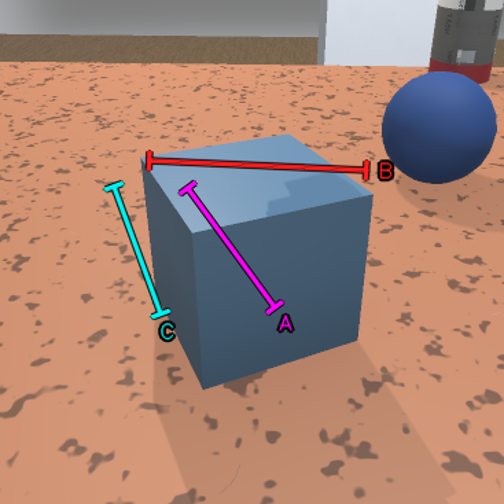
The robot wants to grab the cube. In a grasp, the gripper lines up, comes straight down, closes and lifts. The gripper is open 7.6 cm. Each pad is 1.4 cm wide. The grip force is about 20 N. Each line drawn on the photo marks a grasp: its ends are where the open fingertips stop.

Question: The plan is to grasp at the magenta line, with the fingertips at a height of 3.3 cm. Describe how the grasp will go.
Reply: It's held firmly, and lifts cleanly.
